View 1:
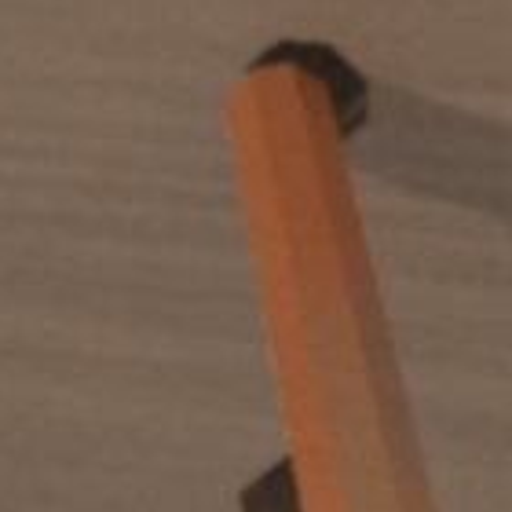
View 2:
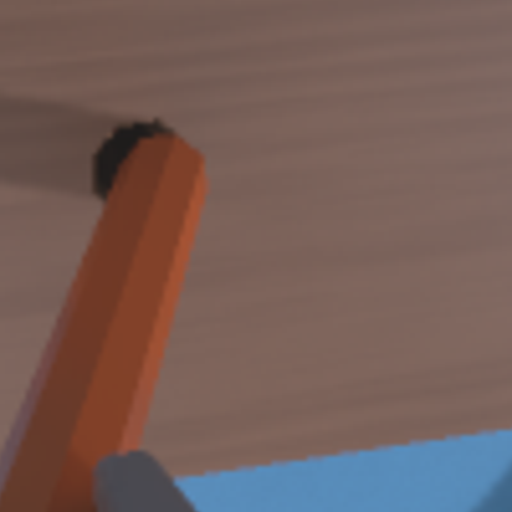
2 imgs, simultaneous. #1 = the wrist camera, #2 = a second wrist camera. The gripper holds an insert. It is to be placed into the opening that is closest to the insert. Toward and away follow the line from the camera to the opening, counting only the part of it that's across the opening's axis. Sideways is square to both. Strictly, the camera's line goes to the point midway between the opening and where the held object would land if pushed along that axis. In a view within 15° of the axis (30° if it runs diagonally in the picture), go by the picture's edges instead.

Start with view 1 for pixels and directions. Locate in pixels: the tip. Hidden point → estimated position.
(276, 108)
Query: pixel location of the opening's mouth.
(306, 96)
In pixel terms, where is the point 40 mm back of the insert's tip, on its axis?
(352, 439)
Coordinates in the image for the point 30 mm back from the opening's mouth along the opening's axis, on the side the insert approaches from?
(198, 324)
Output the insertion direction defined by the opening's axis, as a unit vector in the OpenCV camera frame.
[0.12, -0.59, 0.80]
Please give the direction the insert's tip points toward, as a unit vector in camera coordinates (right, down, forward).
[-0.22, -0.59, 0.77]
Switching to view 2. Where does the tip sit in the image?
(165, 174)
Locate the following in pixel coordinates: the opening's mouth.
(141, 169)
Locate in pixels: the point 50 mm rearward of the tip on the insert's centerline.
(77, 433)
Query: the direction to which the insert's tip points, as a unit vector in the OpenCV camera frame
[0.17, -0.47, 0.86]
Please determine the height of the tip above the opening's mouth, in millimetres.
2.0 mm
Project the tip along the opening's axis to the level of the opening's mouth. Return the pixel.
(159, 167)
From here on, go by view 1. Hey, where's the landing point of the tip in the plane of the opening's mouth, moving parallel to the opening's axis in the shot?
(283, 94)
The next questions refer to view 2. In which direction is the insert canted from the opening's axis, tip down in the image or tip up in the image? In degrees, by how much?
Up, 1°
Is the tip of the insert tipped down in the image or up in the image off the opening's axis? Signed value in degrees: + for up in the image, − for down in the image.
1
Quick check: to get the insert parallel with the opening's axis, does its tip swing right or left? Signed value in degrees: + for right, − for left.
-20
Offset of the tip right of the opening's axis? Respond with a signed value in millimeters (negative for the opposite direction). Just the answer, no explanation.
1.7
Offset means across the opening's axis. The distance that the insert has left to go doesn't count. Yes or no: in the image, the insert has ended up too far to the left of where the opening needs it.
No
